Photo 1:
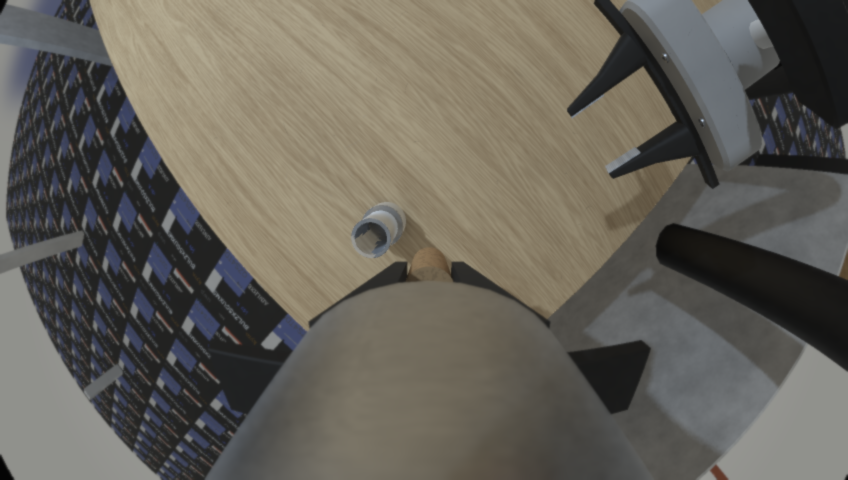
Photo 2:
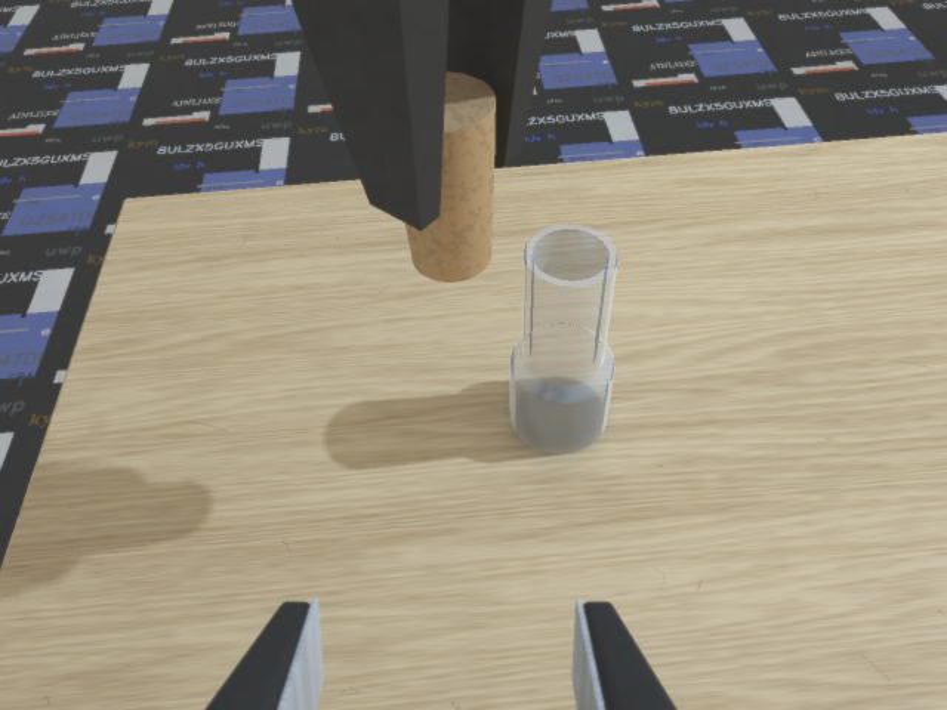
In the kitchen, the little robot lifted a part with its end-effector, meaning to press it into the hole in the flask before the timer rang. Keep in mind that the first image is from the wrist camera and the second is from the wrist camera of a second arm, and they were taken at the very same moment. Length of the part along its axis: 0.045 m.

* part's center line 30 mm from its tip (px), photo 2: (444, 158)
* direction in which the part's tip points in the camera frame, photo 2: [0.04, 0.65, 0.76]
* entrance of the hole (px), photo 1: (370, 238)
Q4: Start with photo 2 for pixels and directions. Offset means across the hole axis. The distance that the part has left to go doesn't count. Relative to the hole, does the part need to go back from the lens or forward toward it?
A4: Back from the lens, 26.1 mm.
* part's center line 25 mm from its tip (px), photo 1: (429, 276)
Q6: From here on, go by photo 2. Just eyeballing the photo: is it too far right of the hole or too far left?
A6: It's too far left.
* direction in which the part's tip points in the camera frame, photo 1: [0.00, -0.19, 0.98]
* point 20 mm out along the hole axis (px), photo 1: (364, 245)
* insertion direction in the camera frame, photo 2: [0.04, 0.65, 0.76]
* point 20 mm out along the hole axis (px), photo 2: (574, 201)
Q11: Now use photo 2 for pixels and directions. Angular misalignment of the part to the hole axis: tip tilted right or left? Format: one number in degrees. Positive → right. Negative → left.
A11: 0
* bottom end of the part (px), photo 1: (429, 263)
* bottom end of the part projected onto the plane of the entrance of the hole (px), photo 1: (429, 254)
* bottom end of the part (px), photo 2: (451, 254)
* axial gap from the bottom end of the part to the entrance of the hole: 2.36 cm
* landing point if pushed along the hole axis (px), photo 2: (456, 316)
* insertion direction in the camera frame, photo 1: [0.00, -0.19, 0.98]
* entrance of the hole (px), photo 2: (570, 254)
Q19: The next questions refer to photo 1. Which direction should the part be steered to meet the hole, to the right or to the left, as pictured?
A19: It should be steered to the left.
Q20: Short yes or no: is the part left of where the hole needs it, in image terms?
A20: No
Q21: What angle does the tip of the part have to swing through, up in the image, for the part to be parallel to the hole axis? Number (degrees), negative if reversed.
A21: 0
